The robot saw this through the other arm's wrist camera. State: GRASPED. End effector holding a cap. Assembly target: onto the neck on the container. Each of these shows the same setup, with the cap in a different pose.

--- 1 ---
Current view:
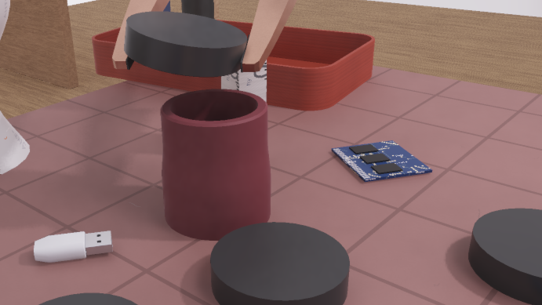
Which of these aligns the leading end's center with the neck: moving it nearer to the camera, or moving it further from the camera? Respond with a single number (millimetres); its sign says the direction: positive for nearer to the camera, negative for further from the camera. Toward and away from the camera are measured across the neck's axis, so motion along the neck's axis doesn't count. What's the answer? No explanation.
11
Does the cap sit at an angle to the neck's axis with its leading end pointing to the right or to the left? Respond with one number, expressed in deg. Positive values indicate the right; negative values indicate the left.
-11
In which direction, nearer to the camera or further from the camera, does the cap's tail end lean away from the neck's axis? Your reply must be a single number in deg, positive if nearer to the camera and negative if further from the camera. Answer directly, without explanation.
3
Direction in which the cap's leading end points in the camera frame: [-0.15, 0.87, 0.47]

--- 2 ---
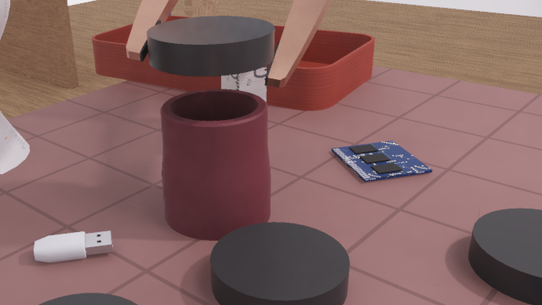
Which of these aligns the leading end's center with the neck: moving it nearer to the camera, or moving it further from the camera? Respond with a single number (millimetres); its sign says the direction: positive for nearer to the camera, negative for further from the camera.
-3
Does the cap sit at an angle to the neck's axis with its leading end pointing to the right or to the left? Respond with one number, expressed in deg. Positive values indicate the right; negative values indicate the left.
0
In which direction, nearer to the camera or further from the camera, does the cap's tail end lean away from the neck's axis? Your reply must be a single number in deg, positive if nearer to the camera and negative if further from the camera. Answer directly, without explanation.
0
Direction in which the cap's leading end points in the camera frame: [0.04, 0.90, 0.43]

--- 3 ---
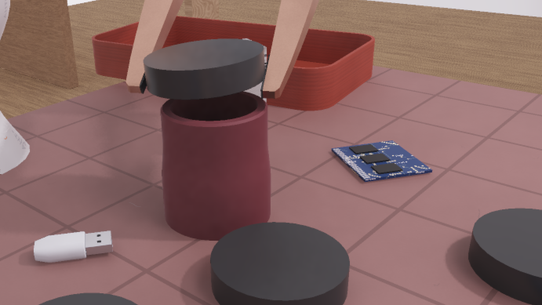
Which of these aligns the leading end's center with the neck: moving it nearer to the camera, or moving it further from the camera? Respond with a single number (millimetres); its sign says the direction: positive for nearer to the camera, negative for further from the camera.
7
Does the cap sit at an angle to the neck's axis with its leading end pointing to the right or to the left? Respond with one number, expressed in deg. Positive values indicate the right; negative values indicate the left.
4
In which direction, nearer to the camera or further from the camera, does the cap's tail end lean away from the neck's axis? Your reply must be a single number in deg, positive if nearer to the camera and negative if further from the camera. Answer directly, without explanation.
-1
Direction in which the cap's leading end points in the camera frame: [0.11, 0.90, 0.41]

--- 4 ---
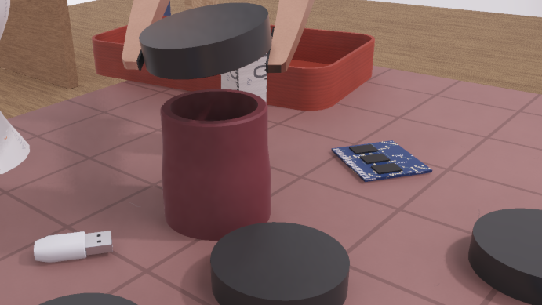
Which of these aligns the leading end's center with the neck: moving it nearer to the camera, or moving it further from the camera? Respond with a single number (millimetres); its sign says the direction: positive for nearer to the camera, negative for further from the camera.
-8
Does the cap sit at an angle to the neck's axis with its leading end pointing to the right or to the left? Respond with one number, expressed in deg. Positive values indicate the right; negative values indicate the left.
9
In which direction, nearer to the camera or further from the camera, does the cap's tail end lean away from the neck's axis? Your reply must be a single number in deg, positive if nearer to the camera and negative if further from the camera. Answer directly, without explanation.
5
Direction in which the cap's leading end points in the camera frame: [0.19, 0.85, 0.50]

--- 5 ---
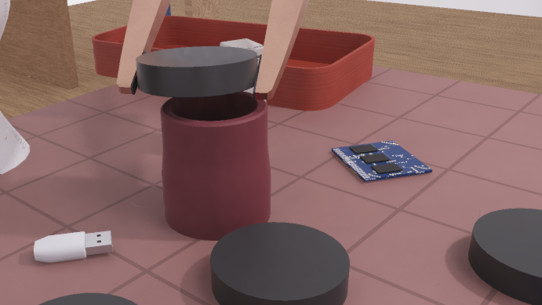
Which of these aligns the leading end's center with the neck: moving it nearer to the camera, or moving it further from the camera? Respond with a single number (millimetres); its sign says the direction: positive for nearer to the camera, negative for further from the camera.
5
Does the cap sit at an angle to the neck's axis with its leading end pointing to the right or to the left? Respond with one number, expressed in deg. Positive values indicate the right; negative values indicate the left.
0
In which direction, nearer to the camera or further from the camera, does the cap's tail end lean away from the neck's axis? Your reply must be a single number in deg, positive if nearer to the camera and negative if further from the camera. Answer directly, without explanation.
-6
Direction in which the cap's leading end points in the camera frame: [0.04, 0.94, 0.35]

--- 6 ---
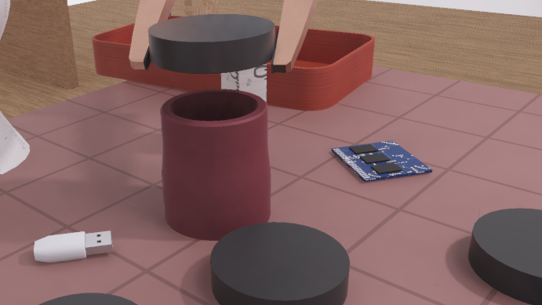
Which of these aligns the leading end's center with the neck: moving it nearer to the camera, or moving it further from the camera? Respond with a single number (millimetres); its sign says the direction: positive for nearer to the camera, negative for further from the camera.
0
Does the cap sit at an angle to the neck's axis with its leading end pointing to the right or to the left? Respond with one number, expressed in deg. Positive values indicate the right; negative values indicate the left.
0
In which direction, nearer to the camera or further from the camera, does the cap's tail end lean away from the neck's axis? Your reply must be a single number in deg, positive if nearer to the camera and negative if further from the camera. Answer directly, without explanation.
0
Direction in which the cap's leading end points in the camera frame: [0.04, 0.90, 0.43]
